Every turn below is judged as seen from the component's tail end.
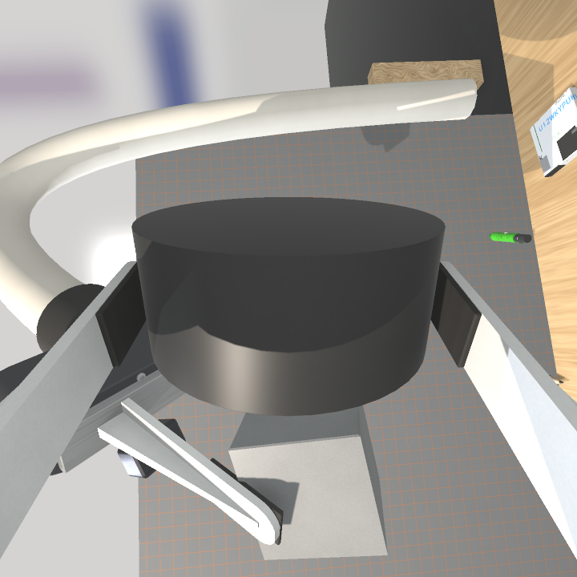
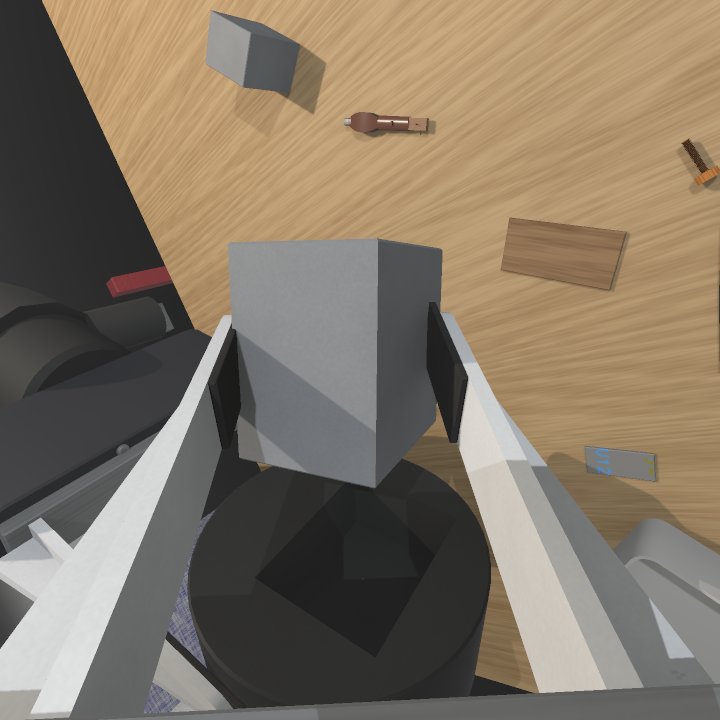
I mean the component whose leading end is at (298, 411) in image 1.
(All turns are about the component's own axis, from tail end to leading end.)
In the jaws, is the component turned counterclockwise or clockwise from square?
clockwise
